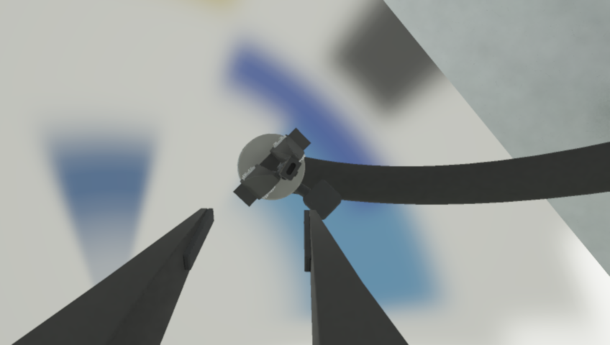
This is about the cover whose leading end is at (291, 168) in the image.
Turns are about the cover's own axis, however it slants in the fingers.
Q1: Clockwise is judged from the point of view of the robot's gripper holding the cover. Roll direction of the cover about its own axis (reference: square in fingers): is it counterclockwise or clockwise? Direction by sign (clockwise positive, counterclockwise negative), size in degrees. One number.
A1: 13
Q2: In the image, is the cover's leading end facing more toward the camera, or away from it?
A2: toward
